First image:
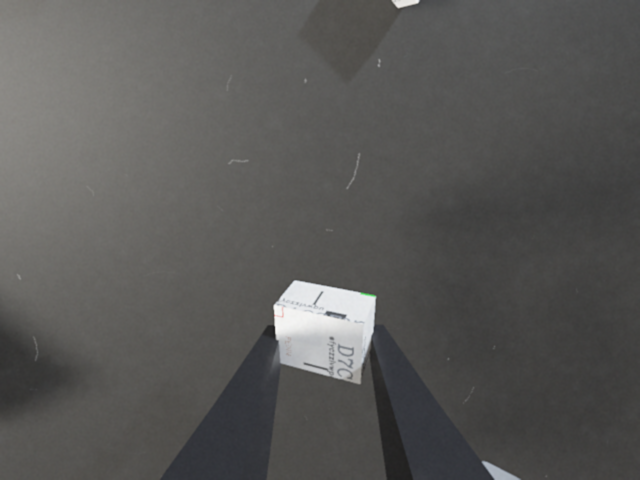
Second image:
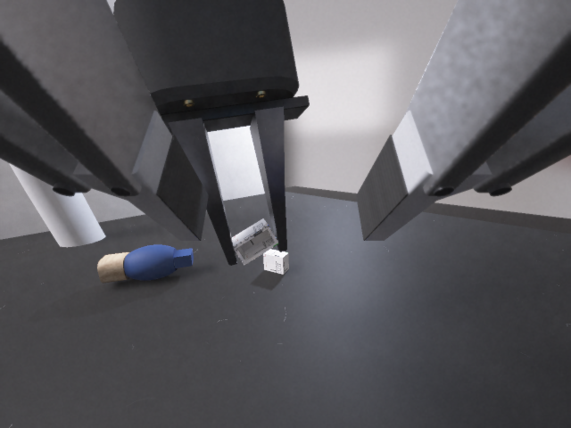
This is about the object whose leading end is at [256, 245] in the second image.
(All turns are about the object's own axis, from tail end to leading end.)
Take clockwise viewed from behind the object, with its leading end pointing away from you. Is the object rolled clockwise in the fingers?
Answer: yes
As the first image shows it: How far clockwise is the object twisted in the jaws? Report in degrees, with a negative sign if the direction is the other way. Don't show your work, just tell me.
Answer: 19
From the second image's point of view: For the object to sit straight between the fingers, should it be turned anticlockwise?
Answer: no
